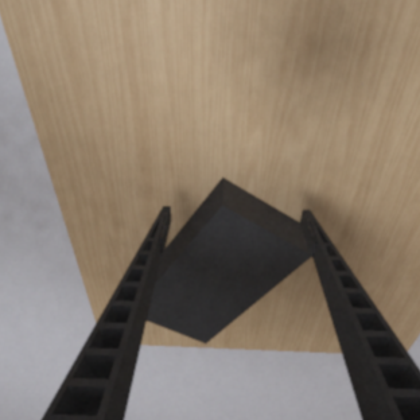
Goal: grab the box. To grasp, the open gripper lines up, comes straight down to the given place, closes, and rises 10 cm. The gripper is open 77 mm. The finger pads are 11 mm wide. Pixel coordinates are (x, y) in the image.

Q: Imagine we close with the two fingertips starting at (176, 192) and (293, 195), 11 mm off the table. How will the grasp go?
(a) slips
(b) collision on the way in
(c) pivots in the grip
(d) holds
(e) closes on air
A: a
